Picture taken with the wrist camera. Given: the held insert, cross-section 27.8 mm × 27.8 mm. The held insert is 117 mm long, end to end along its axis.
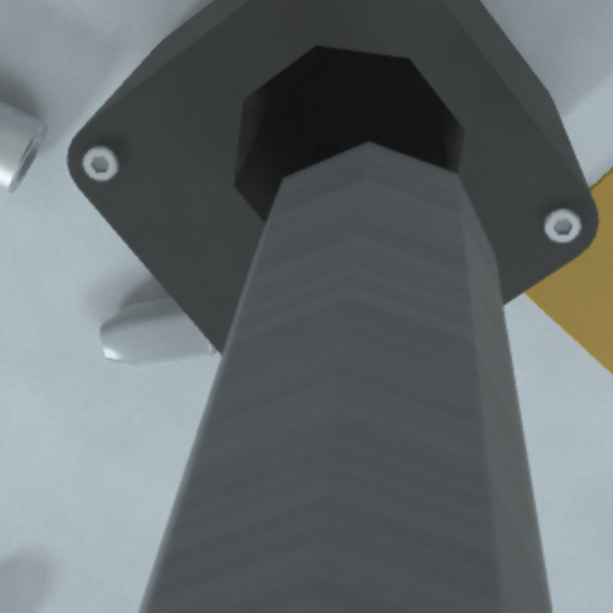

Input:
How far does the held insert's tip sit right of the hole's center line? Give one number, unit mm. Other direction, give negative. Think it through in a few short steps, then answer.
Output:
Tip at (373, 257), hole at (348, 158)
Gap along the axis ≈ 19.2 mm
Pushed straight in, it lands at (378, 201)
Its miss has a component of 35.1 px right
Scale that way ≈ 7.17 px/mm
Offset = 35.1 / 7.17 = 4.9 mm
Answer: 4.9
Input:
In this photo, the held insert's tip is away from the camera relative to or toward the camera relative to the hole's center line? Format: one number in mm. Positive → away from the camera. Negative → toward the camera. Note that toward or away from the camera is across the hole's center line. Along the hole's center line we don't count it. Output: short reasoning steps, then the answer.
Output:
Tip at (373, 257), hole at (348, 158)
Gap along the axis ≈ 19.2 mm
Pushed straight in, it lands at (378, 201)
Its miss has a component of 39.3 px away from the camera
Scale that way ≈ 6.76 px/mm
Offset = 39.3 / 6.76 = 5.8 mm
Answer: 5.8
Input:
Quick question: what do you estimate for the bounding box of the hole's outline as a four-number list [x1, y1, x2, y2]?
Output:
[235, 47, 462, 264]
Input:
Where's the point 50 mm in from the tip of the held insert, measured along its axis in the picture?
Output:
(353, 496)
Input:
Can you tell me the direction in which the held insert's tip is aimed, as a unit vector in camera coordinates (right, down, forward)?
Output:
[0.06, -0.26, 0.96]
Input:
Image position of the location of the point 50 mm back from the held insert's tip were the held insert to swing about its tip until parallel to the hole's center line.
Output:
(353, 496)
